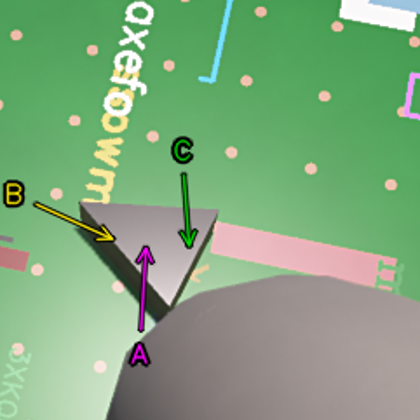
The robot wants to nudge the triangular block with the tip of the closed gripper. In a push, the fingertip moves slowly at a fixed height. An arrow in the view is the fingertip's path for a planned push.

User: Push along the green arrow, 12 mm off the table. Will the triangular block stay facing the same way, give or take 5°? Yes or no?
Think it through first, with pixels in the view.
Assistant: The push goes from (183, 174) to (189, 245).
In the view, it goes mostly down.
The center of mass is at (154, 250). Projected to the push's height, it's at (153, 255).
The push's line passes right of the center of mass.
Pushing down, right of the center of mass, turns it clockwise.
Answer: No
